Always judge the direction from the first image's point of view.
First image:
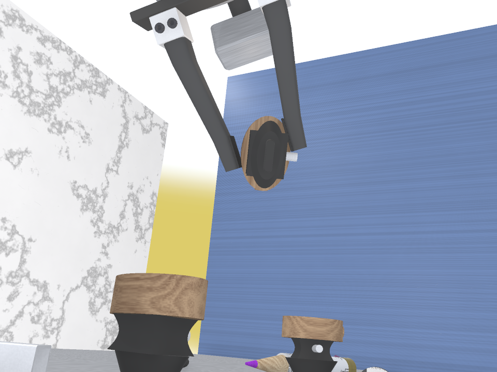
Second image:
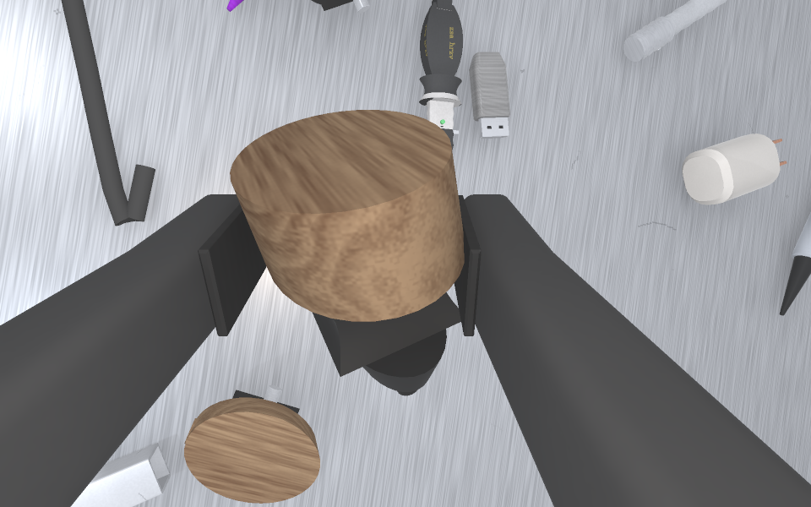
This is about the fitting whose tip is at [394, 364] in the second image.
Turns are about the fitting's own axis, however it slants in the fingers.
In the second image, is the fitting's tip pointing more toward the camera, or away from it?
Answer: away
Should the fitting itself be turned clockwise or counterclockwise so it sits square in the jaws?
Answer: counterclockwise
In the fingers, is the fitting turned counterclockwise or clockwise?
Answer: clockwise
